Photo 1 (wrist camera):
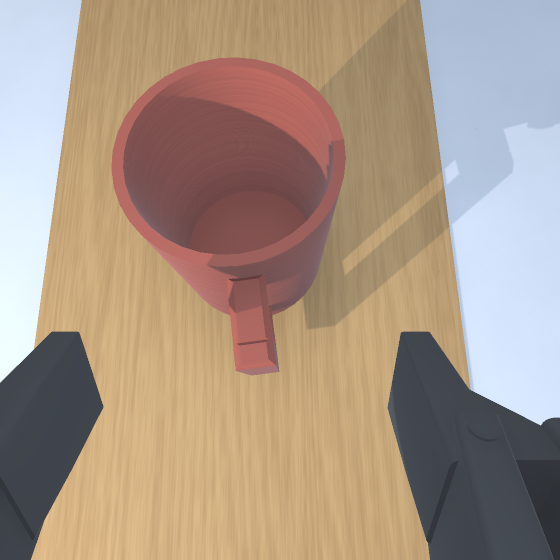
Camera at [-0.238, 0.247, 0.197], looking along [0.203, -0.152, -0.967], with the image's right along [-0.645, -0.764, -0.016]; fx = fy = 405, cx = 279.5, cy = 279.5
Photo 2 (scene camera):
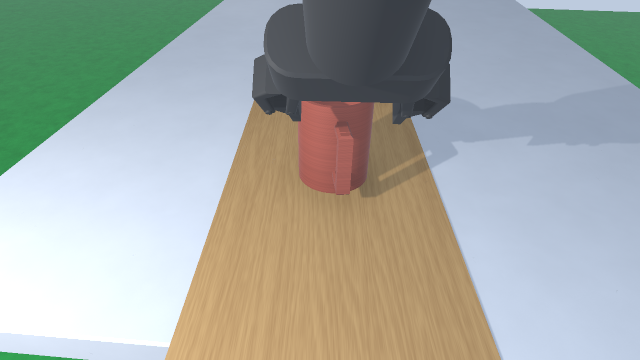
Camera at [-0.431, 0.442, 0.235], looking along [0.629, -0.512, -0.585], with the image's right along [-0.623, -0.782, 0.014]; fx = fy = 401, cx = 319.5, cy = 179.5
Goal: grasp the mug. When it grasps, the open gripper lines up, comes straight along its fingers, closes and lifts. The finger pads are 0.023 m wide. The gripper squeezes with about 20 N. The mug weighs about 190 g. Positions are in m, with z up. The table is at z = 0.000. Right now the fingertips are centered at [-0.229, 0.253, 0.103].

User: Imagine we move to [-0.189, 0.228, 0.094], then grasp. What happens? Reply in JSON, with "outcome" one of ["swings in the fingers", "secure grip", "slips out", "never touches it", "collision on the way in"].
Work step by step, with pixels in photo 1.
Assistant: Open fingertips: [102, 199] and [347, 198]
Their height above the table: 0.094 m
Way in: clear.
The fingers overlap it by 0.005 m from their tips.
They meet a corner or a slope.
That's too steep for friction to hold.
Answer: {"outcome": "slips out"}

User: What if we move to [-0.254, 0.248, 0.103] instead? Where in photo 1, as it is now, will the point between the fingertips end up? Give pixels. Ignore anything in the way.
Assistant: [332, 448]

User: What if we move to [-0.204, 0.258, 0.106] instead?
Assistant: [157, 302]
